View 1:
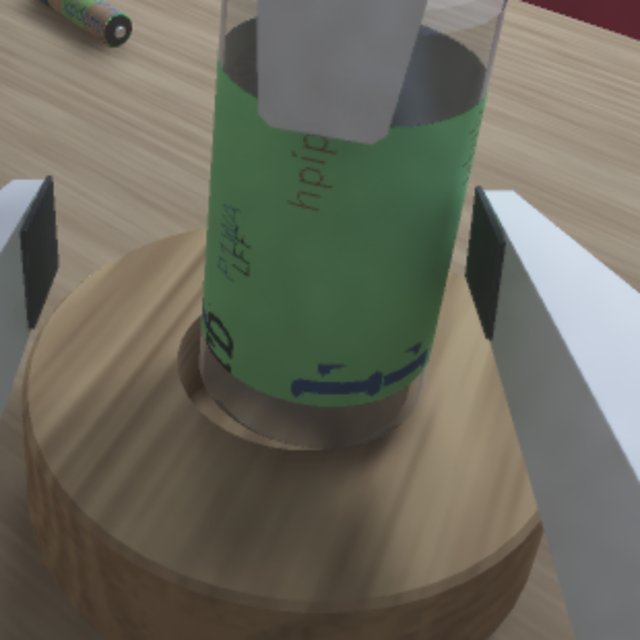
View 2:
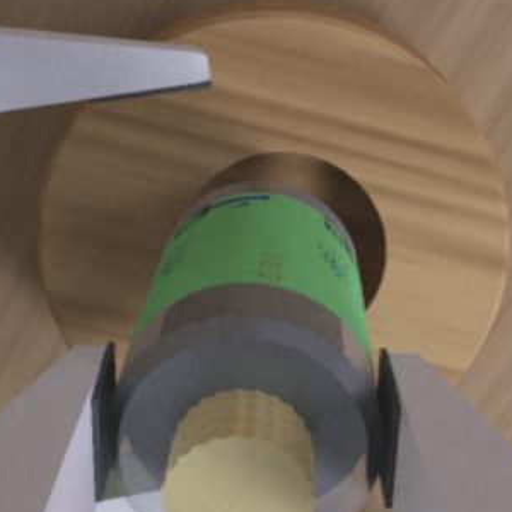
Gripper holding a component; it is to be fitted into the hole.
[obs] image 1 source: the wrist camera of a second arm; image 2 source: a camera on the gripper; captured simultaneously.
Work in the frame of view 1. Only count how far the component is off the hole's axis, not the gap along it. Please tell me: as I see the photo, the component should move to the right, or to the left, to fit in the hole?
To the left
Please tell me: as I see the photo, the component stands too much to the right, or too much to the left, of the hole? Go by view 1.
Too much to the right
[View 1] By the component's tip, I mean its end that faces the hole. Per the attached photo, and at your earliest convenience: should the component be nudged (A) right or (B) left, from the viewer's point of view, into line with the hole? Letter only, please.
B
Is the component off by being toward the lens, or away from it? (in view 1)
Toward the lens, 4.0 mm.
